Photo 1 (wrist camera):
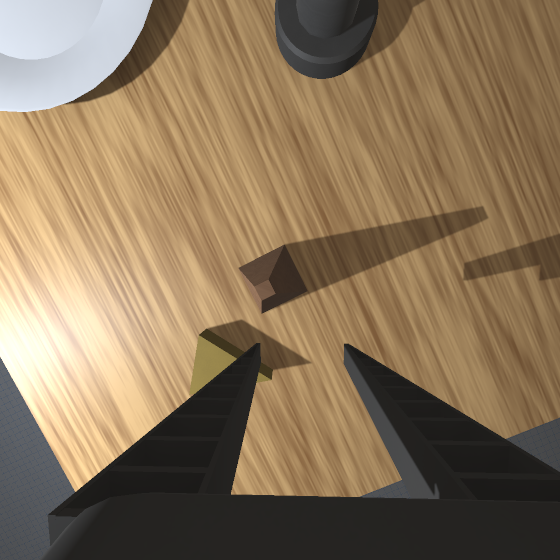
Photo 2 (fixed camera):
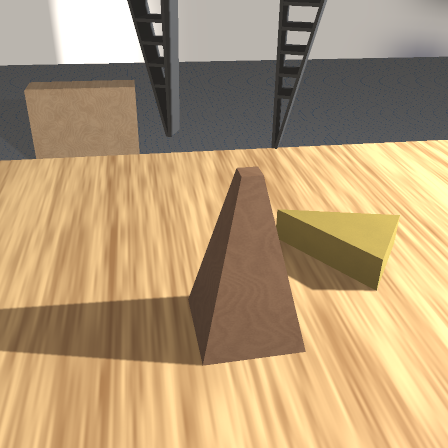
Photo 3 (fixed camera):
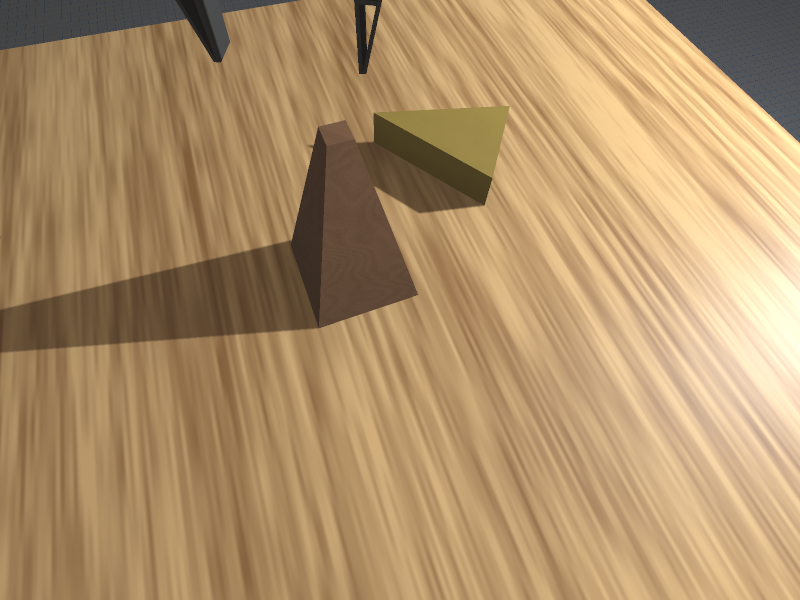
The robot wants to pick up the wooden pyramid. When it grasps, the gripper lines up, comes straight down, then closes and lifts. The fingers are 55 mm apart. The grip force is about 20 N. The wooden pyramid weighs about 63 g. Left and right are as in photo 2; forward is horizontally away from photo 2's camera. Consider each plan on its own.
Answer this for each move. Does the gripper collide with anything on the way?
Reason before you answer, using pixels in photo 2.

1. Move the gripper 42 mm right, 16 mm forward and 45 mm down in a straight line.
Path of the gripper's tip: (223, 138) to (290, 200)
Height above the table: 89 mm to 44 mm
Nothing is in the way.
Answer: No

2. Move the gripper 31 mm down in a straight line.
Path of the gripper's tip: (223, 138) to (222, 190)
Height above the table: 89 mm to 58 mm
Nothing is in the way.
Answer: No

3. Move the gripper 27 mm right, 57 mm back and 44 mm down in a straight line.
Path of the gripper's tip: (223, 138) to (277, 267)
Height above the table: 89 mm to 44 mm
After 63 mm, a finger hits the wooden pyramid at (214, 229).
Answer: Yes

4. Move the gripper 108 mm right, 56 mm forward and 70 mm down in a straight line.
Path of the gripper's tip: (223, 138) to (375, 208)
Height above the table: 89 mm to 19 mm
Nothing is in the way.
Answer: No
